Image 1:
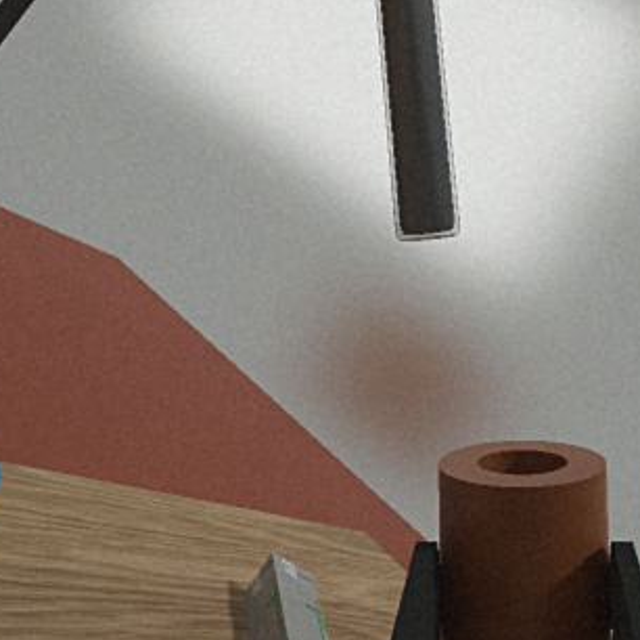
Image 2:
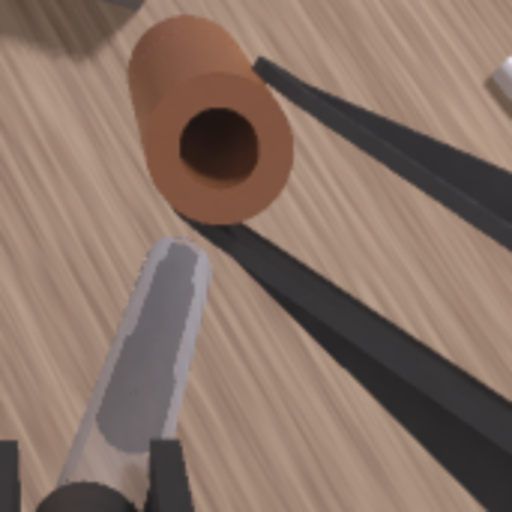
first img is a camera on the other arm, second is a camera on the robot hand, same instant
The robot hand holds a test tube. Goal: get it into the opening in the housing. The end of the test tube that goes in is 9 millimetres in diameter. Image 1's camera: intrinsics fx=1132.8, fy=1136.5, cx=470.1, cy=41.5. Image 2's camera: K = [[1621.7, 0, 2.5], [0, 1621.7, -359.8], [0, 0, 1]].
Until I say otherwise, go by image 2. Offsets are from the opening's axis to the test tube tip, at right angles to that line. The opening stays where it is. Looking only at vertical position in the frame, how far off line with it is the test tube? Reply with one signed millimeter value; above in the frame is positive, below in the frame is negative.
-9.1 mm
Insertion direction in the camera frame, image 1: [0.02, 1.00, -0.09]
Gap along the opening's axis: 2.93 cm
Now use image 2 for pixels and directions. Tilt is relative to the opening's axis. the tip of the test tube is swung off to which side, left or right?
right
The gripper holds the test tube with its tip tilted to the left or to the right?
The tip is tilted to the right.
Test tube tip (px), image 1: (428, 238)
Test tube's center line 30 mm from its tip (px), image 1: (409, 26)
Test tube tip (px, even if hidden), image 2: (178, 269)
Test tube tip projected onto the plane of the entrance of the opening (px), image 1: (431, 458)
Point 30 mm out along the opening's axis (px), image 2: (242, 200)
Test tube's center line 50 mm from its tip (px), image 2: (132, 414)
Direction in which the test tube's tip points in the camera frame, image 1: [0.10, 0.97, -0.23]
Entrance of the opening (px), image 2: (219, 148)
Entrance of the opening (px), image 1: (522, 462)
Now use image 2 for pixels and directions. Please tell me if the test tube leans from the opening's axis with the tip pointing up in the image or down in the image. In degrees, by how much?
0°
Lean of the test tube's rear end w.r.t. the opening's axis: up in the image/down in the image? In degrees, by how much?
0°
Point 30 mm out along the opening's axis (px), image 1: (517, 232)
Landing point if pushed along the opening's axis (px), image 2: (163, 210)
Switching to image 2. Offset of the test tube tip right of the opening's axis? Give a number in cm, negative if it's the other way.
-0.84
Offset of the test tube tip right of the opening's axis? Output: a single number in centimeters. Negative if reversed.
-0.84
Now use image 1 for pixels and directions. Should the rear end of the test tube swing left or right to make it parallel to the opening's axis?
Right
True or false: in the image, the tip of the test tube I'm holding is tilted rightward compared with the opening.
True
